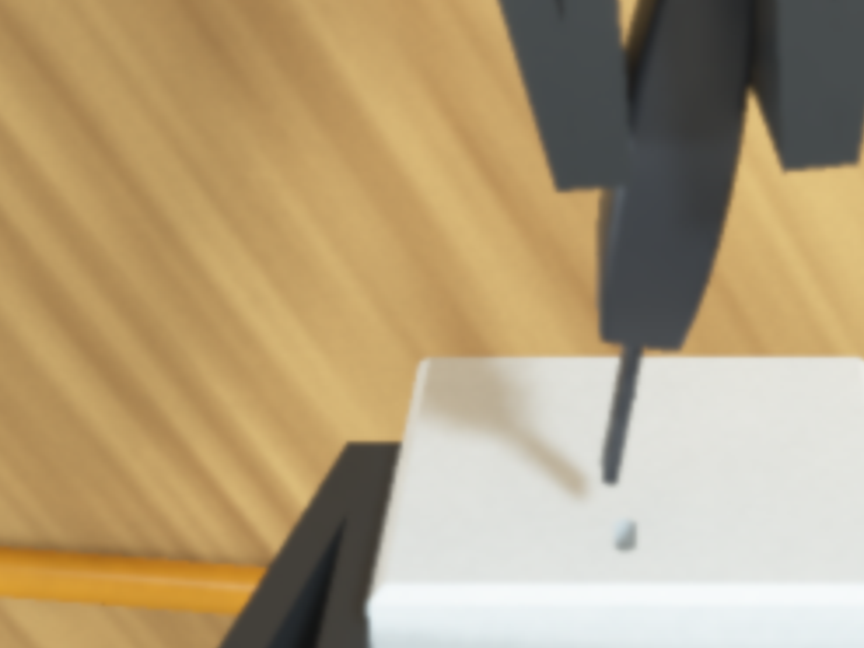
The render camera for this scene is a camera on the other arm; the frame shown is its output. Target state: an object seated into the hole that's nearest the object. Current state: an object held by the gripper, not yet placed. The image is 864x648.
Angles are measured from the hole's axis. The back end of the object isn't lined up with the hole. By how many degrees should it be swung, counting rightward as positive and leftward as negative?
-10°

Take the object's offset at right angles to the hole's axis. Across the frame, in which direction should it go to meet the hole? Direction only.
right

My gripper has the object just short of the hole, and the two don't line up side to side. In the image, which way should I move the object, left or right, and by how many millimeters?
Right, 0.9 mm

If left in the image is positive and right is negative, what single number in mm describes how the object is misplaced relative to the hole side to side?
+0.9 mm

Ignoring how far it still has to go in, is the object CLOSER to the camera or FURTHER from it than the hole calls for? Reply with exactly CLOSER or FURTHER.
FURTHER
